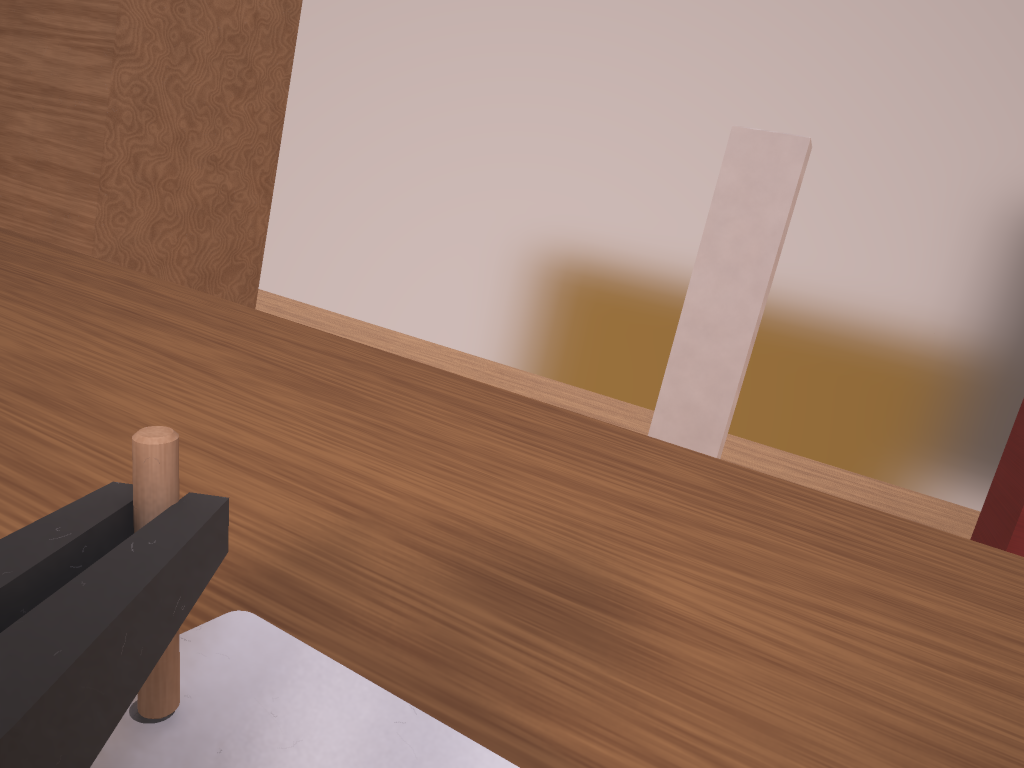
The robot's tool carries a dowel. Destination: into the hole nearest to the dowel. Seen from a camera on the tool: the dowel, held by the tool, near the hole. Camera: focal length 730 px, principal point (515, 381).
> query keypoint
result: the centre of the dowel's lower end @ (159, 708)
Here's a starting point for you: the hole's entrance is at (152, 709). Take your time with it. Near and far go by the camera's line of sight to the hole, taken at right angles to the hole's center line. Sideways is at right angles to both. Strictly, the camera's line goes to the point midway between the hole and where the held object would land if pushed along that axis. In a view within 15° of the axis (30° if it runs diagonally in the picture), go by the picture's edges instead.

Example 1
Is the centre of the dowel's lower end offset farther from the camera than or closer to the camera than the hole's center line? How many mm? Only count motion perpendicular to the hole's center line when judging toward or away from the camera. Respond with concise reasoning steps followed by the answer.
Lower end at (159, 708), hole at (152, 709)
Gap along the axis ≈ 0.5 mm
Pushed straight in, it lands at (158, 711)
Its miss has a component of 2.3 px closer to the camera
Scale that way ≈ 3.61 px/mm
Offset = 2.3 / 3.61 = 0.6 mm
Answer: 0.6 mm closer

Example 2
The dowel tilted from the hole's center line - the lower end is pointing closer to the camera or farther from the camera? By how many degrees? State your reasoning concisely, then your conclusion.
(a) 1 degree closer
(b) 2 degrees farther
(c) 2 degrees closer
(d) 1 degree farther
If it were straight, the dowel would be seen about 52° from end-on
It's seen about 50° from end-on
Its back end leans 52 - 50 = 2° closer to the camera, so its lower end points farther from the camera
Answer: b

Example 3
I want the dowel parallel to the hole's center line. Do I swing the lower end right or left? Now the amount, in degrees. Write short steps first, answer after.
Lower end at (159, 708)
50 mm back along its center line: (156, 462)
If it were straight, that would be at (194, 459)
The difference has a component of 37.6 px left
At about 6.4 px/mm, that's 37.6 / 6.4 = 5.9 mm
Its back end leans asin(5.9 / 50) = 7° that way, so its lower end points right
Answer: 7 degrees left

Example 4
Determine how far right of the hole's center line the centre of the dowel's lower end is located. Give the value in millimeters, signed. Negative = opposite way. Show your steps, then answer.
Lower end at (159, 708), hole at (152, 709)
Gap along the axis ≈ 0.5 mm
Pushed straight in, it lands at (158, 711)
Its miss has a component of 6.3 px right
Scale that way ≈ 5.88 px/mm
Offset = 6.3 / 5.88 = 1.1 mm
Answer: 1.1

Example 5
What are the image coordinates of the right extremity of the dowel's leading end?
(174, 706)

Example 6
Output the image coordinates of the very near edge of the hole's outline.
(150, 723)

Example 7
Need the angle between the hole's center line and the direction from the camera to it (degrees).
52

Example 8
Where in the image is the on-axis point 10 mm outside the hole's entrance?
(159, 662)

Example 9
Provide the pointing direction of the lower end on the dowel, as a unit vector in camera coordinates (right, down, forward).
[-0.12, 0.95, 0.28]

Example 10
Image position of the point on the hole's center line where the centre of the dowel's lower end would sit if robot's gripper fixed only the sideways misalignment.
(153, 706)
